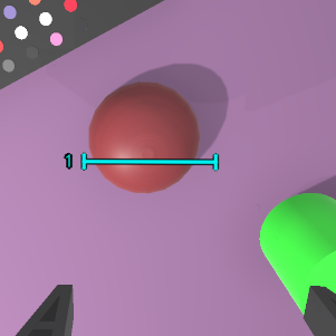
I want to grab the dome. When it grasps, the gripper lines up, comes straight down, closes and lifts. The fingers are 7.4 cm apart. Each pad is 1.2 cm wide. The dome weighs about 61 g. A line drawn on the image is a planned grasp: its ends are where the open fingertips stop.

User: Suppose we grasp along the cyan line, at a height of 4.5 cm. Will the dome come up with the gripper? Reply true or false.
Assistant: false
